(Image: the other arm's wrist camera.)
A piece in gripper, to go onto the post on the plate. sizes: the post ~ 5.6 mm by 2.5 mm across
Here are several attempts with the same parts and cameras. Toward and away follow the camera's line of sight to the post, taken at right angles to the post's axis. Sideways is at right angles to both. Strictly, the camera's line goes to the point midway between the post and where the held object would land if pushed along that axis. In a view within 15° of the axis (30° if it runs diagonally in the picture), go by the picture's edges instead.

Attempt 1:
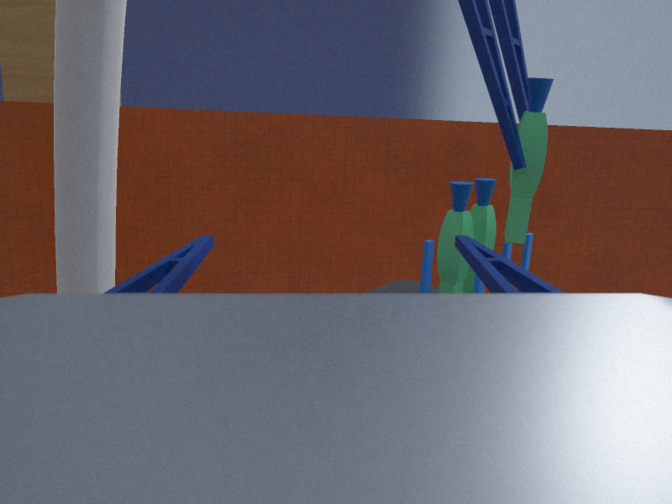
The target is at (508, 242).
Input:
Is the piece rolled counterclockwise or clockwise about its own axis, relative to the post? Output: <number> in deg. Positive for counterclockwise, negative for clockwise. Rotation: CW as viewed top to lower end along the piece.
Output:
+27

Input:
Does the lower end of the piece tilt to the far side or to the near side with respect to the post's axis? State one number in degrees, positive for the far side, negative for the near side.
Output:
+3

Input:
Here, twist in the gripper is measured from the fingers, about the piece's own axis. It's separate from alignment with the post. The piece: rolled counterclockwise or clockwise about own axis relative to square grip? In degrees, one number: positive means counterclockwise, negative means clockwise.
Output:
+27
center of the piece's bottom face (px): (514, 240)
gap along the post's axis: 1.6 mm

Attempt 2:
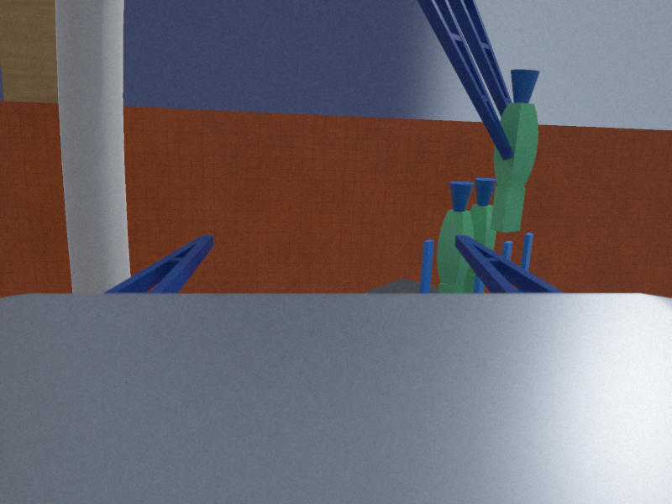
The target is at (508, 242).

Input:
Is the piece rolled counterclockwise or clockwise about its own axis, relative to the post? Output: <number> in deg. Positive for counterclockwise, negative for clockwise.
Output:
-24

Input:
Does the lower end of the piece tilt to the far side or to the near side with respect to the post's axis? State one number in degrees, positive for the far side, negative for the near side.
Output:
-1

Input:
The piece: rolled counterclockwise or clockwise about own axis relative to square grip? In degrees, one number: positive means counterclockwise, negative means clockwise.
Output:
-24
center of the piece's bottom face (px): (504, 230)
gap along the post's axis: 5.3 mm

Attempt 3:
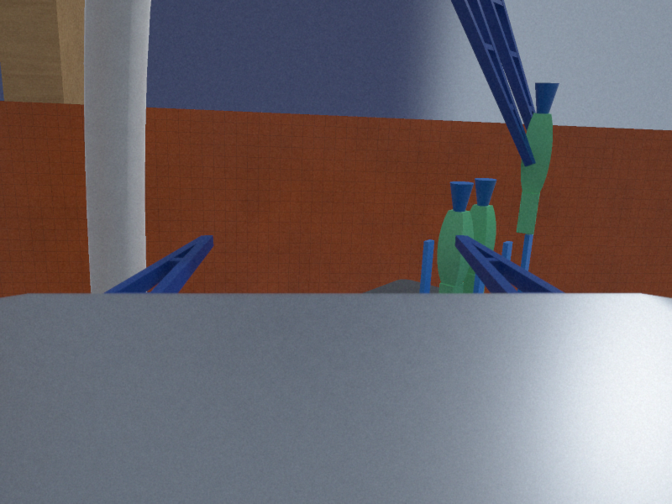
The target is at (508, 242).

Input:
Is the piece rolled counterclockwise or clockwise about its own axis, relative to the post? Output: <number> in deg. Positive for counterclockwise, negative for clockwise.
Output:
+18

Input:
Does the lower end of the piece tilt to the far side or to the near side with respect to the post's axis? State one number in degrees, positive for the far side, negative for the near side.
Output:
+3

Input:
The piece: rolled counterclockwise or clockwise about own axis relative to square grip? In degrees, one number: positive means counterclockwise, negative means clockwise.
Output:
+18
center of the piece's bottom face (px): (525, 231)
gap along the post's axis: 1.5 mm

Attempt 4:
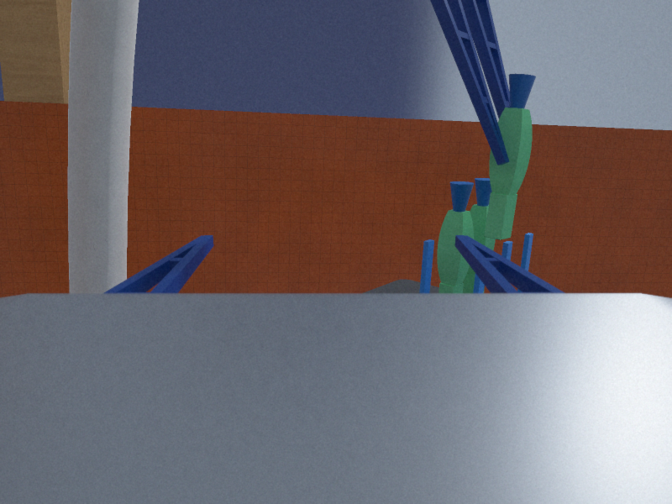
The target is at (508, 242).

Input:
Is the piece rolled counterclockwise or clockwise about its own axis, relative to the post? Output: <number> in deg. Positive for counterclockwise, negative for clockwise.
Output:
-2

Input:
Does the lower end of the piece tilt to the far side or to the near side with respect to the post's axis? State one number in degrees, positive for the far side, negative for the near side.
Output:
-1

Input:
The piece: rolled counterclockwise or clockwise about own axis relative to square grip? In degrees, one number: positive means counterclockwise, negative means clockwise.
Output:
0
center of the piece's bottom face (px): (497, 237)
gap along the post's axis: 2.8 mm

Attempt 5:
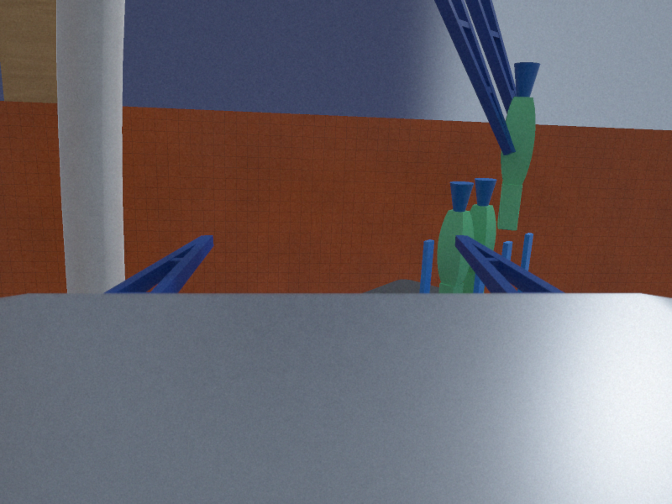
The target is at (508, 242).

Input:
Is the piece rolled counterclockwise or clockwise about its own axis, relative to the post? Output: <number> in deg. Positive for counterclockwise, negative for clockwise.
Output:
+24

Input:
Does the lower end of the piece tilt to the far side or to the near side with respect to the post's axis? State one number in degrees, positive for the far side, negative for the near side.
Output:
0

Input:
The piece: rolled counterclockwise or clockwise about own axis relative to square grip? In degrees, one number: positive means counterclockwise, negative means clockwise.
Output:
+25
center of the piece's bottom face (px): (506, 227)
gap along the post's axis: 7.7 mm

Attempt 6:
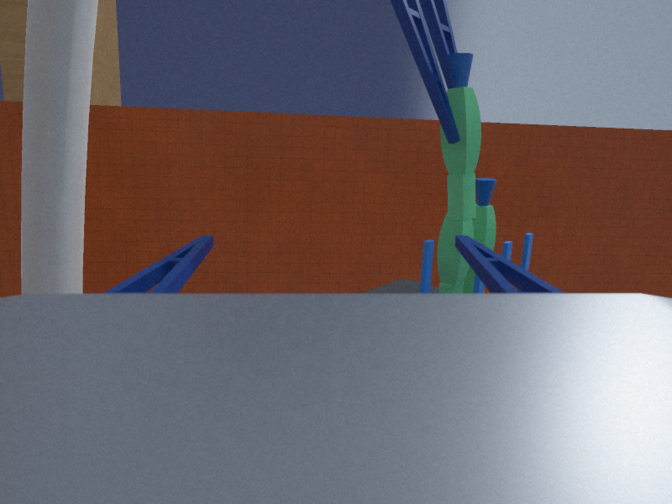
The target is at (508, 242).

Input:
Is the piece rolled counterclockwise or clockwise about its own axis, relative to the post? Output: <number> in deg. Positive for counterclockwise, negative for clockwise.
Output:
-3

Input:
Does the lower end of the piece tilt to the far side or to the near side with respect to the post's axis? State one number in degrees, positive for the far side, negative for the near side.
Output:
-4

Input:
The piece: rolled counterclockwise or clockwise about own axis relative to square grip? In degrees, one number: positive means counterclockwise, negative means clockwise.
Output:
-4
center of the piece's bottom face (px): (461, 219)
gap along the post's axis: 11.1 mm

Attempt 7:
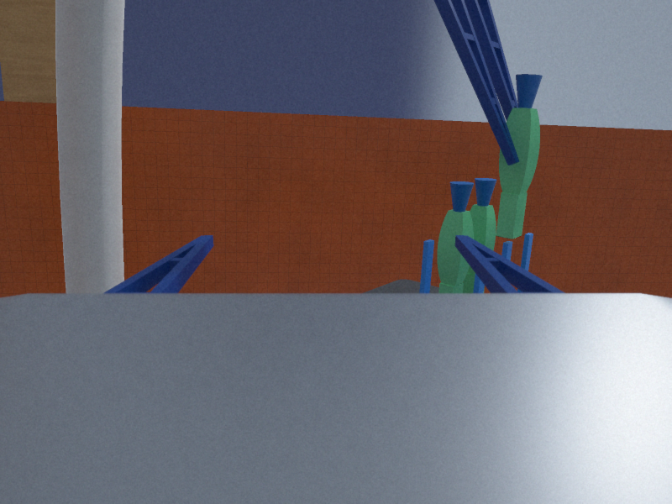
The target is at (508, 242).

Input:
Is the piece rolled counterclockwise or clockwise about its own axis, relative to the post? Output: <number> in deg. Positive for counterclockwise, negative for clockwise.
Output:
0

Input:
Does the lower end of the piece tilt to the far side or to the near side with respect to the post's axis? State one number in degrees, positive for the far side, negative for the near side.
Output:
0

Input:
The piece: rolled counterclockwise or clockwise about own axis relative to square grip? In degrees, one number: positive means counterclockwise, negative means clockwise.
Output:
0
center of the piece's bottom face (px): (508, 236)
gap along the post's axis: 3.1 mm

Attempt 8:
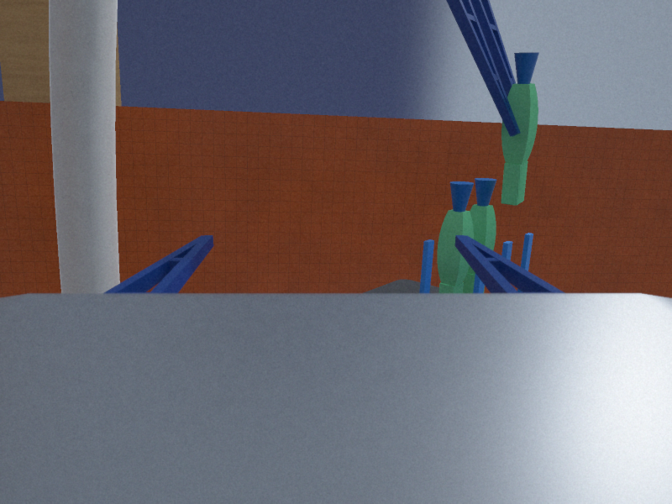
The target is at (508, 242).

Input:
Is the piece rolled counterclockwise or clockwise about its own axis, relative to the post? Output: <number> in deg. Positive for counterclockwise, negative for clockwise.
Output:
+3

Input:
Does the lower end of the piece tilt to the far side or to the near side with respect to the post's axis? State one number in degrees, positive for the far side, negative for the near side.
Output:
+6

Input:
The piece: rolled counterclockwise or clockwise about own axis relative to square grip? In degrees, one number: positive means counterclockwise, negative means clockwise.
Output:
0
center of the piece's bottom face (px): (512, 202)
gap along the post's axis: 15.7 mm
